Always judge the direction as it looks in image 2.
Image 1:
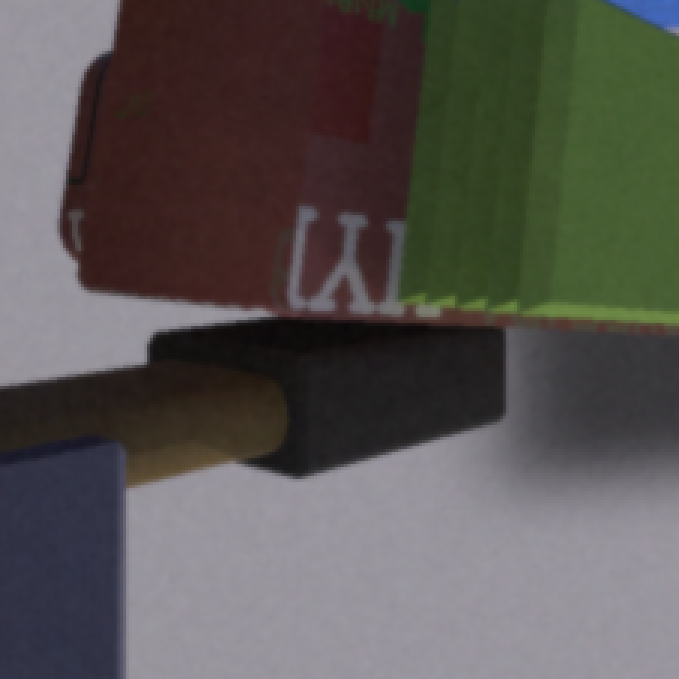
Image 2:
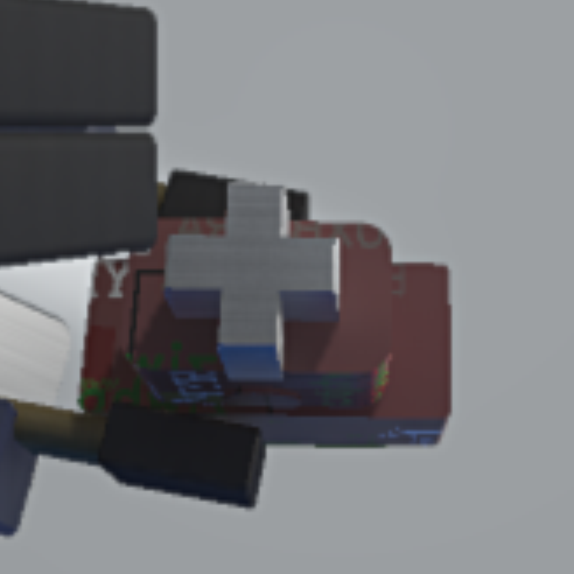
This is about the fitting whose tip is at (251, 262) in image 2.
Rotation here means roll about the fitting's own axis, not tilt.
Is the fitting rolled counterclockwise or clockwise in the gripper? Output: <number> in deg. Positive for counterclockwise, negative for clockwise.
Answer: 9
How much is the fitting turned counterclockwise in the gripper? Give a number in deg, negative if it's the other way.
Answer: 9
